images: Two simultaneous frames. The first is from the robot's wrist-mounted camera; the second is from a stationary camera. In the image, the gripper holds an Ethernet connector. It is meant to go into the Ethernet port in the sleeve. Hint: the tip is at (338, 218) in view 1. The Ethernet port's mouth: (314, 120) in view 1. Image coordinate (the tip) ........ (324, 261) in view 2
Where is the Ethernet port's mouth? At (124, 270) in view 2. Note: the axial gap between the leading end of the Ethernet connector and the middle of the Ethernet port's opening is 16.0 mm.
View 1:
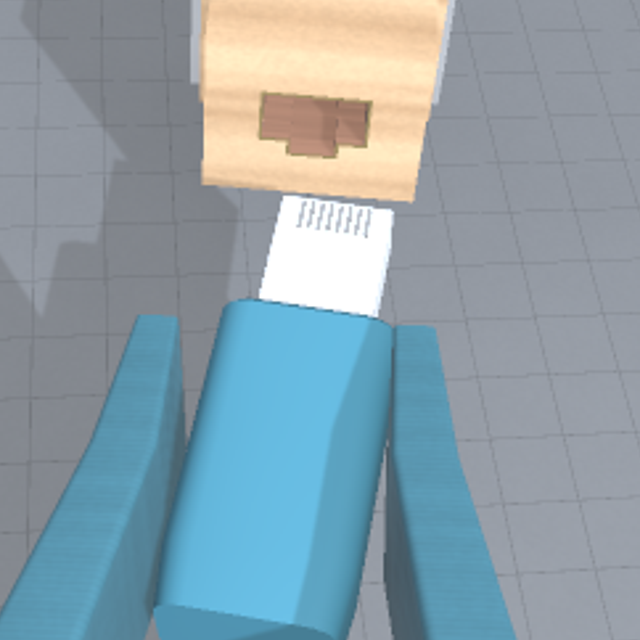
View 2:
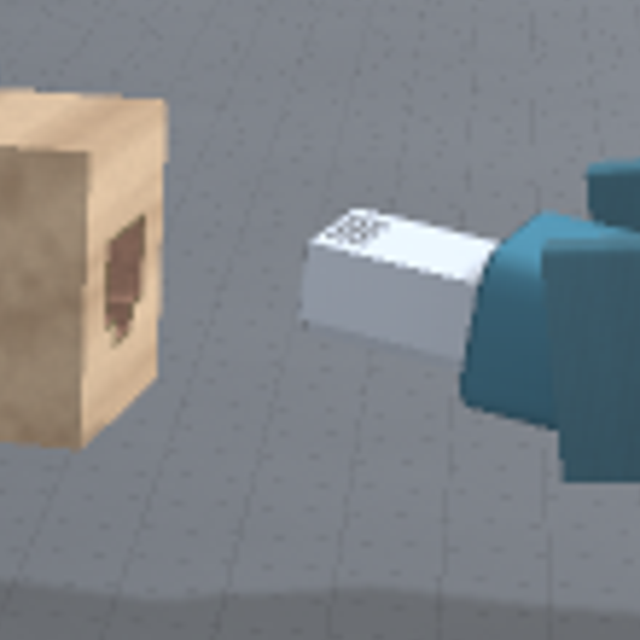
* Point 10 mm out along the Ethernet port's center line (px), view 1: (309, 184)
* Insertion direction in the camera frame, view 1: [0.03, -0.73, 0.68]

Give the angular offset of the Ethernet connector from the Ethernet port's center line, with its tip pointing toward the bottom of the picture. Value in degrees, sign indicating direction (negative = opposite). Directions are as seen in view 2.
-9

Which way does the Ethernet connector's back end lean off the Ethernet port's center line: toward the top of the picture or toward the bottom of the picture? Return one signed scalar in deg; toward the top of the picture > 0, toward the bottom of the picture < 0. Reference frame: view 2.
-9
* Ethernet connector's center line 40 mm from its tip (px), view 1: (262, 570)

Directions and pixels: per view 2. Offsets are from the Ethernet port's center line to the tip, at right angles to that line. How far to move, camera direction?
2.9 mm toward the camera.

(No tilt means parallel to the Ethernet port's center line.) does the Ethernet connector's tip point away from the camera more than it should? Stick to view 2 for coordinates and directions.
yes

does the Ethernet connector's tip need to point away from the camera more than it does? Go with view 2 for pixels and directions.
no
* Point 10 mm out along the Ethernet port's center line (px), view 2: (242, 280)
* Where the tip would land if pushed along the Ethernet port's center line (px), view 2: (135, 245)
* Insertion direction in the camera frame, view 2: [-0.93, -0.09, 0.35]
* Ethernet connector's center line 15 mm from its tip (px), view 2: (499, 306)
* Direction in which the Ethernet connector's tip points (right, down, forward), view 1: [0.17, -0.80, 0.57]
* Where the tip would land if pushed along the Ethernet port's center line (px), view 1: (344, 113)

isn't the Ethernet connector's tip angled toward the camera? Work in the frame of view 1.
yes

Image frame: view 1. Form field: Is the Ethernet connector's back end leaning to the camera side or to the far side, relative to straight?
The back end leans 8° to the far side.
